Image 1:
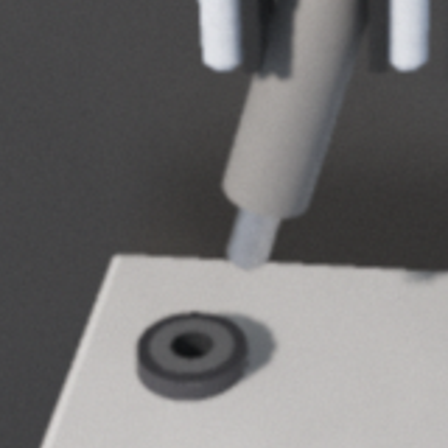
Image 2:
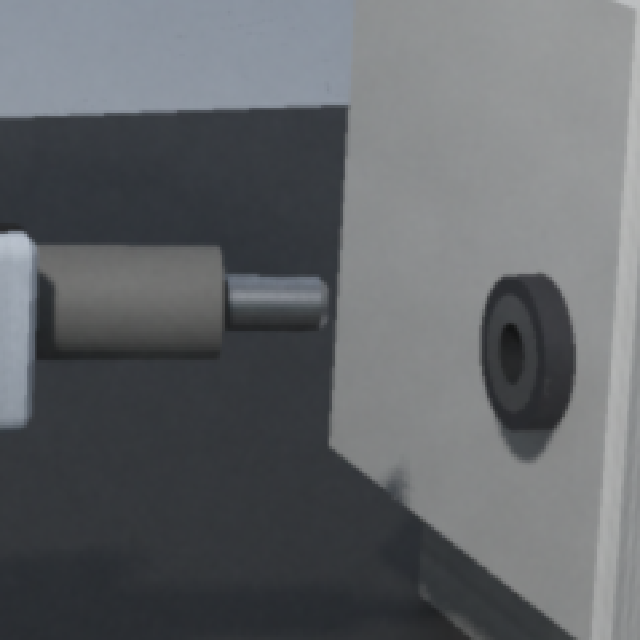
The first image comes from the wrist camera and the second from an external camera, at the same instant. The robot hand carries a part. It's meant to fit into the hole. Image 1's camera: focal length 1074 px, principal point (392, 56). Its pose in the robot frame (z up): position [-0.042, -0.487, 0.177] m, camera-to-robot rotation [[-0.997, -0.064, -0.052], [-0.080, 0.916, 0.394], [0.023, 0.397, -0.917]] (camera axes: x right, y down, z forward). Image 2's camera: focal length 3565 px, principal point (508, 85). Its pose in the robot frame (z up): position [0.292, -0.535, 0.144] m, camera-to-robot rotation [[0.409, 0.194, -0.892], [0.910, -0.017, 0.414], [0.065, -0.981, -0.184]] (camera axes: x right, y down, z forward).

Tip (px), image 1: (244, 261)
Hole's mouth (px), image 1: (192, 345)
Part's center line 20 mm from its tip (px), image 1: (284, 133)
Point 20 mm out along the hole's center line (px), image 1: (192, 226)
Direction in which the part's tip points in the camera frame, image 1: [-0.30, 0.88, 0.37]
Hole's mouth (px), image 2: (511, 353)
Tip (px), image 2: (325, 304)
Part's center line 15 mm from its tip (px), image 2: (177, 303)
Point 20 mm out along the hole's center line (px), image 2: (327, 363)
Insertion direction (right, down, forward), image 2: [0.91, -0.02, 0.41]
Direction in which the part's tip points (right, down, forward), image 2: [0.98, 0.02, 0.20]
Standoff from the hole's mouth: 17.5 mm
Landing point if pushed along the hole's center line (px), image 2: (484, 297)
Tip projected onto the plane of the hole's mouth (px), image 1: (241, 366)
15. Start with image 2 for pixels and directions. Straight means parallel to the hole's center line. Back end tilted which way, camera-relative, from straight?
Away from the camera.
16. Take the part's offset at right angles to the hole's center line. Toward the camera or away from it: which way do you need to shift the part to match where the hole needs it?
Toward
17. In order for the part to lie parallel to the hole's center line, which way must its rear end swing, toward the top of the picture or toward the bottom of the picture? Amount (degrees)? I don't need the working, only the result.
Down, 3 deg
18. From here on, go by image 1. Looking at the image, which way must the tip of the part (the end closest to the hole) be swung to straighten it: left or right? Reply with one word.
right
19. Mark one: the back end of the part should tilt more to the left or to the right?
left
